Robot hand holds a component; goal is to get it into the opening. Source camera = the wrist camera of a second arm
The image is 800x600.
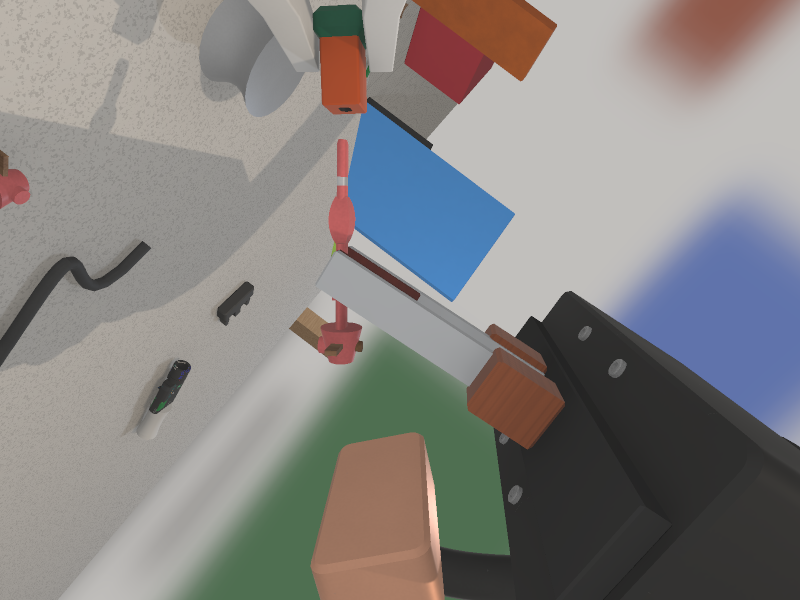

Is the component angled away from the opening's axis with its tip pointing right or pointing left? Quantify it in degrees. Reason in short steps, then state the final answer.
Tip at [342, 140]
50 mm back along its center line: [341, 314]
If it were straight, that would be at [348, 315]
The difference has a component of 7.2 px left
At about 3.38 px/mm, that's 7.2 / 3.38 = 2.1 mm
Its tail end leans asin(2.1 / 50) = 2° that way, so its tip points right
Answer: 2° right
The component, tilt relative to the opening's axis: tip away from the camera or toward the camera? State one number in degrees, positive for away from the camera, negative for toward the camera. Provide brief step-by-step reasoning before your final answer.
If it were straight, the component would be seen about 82° from end-on
It's seen about 84° from end-on
Its tail end leans 84 - 82 = 2° away from the camera, so its tip points toward the camera
Answer: -2
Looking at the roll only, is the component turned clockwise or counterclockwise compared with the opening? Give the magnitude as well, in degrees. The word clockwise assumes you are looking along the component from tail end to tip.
2° counterclockwise
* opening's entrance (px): [345, 109]
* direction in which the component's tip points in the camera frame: [0.03, -0.98, -0.20]
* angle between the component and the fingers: 59°
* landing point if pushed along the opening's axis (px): [341, 110]
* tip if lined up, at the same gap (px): [346, 139]
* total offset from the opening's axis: 1.8 mm
